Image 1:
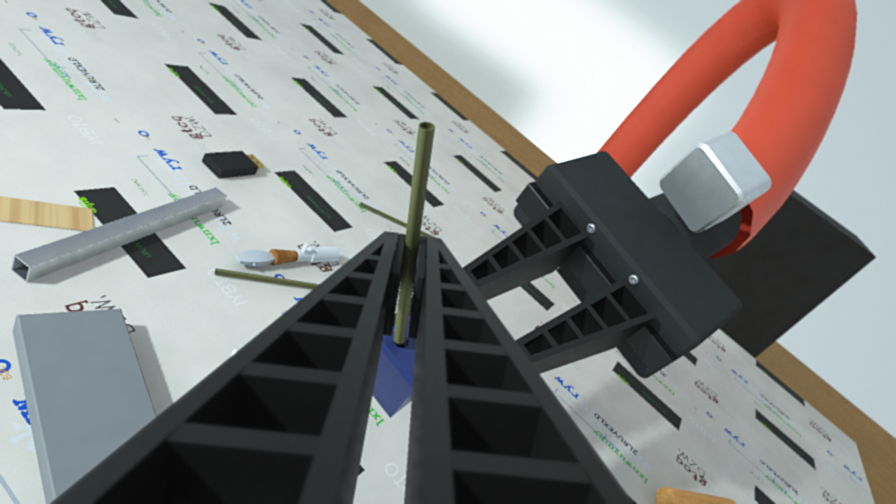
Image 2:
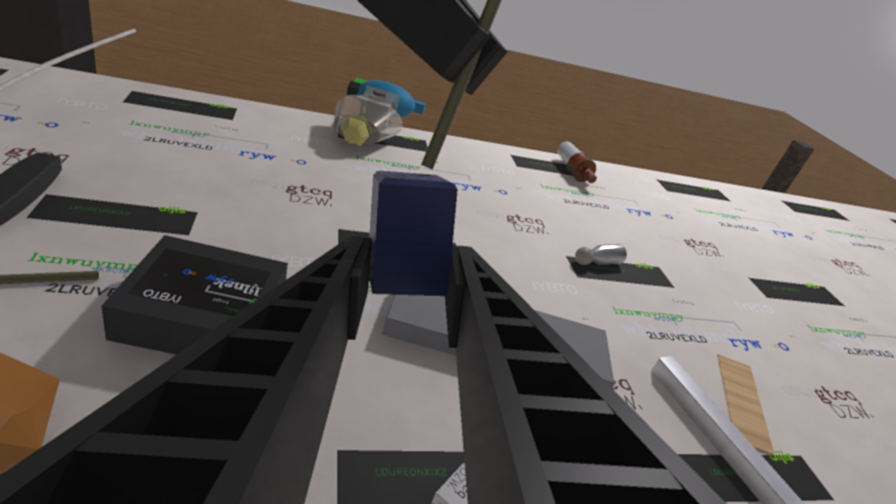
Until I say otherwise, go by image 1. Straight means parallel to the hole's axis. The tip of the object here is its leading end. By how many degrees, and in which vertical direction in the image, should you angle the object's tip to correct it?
14° up
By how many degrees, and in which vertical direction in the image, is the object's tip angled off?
14° down
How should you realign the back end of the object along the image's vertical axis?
Tilt it down
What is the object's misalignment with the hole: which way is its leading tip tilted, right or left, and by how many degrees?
Right, 11 degrees
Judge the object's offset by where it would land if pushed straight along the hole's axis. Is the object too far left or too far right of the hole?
left
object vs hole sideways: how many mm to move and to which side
1.3 mm, right
